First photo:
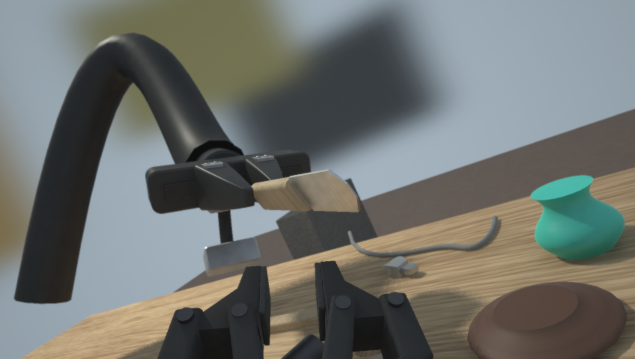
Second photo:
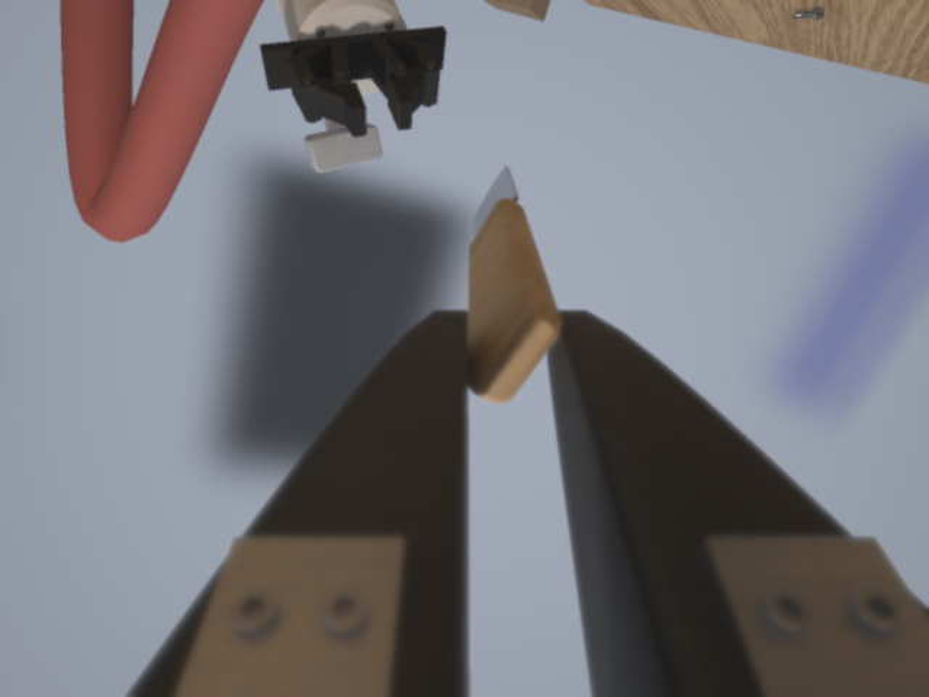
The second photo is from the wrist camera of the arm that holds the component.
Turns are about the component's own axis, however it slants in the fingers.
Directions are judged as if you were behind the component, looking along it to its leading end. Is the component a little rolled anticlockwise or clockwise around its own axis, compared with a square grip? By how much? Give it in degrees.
30.7° clockwise
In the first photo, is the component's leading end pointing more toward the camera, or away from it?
toward
